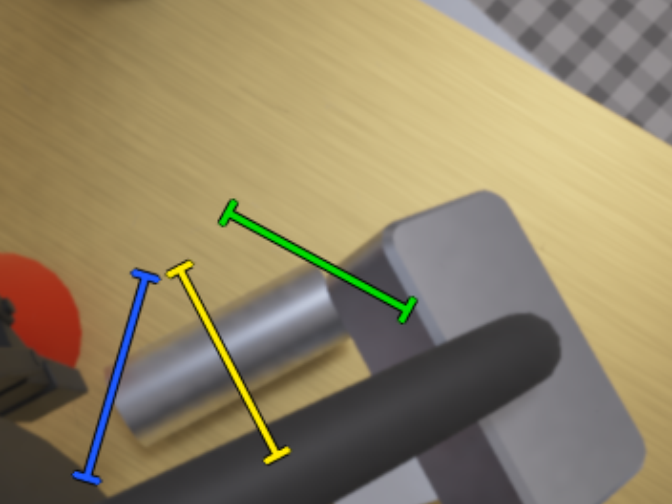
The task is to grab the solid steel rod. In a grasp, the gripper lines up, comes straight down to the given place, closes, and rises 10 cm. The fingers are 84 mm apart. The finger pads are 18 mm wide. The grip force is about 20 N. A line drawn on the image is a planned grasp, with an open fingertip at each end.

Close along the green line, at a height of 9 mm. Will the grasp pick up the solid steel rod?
No.
